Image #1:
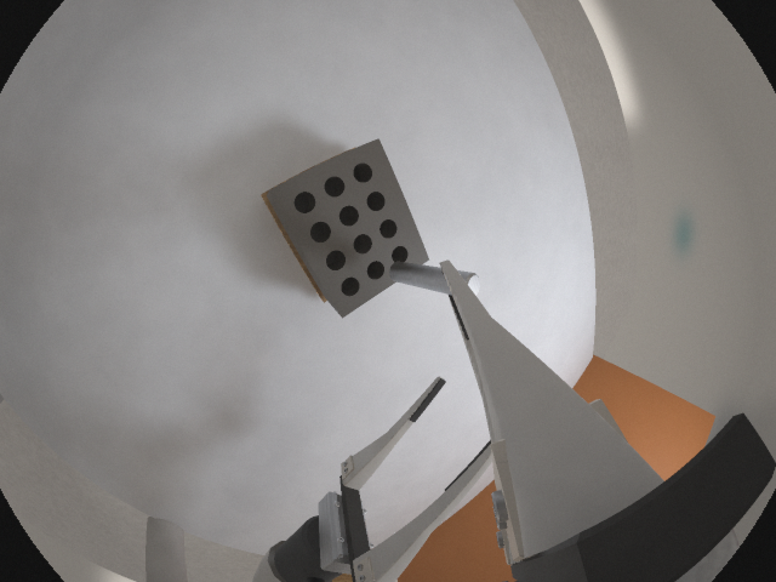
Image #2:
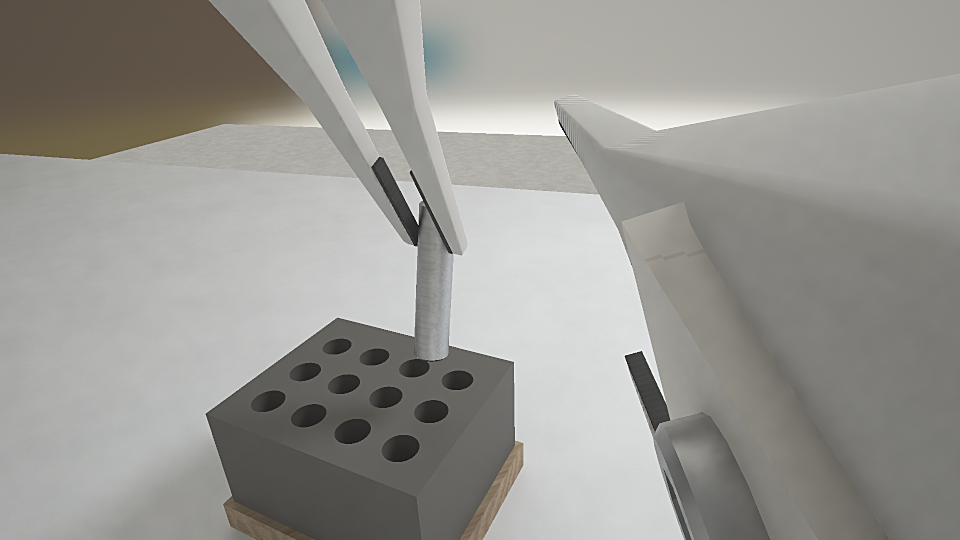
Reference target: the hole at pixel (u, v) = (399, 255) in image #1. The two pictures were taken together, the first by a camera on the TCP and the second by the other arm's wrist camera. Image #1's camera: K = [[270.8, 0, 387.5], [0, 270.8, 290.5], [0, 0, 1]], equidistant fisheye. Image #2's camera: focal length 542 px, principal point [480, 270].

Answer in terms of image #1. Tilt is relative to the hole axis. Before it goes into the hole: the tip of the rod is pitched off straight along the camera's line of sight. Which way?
Toward the lens

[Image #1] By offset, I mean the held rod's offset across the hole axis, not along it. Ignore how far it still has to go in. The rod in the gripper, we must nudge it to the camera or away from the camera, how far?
Away from the camera, 11 mm.

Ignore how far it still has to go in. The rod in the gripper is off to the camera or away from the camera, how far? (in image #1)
To the camera, 11 mm.

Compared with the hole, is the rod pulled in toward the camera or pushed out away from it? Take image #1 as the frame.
Pulled in

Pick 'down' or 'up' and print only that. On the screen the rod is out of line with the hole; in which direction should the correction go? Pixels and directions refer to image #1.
up

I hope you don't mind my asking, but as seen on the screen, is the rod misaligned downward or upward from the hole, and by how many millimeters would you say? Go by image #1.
Downward, 11 mm

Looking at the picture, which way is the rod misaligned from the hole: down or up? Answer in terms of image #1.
Down

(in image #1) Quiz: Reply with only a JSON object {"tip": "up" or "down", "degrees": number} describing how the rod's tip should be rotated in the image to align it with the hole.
{"tip": "up", "degrees": 8}
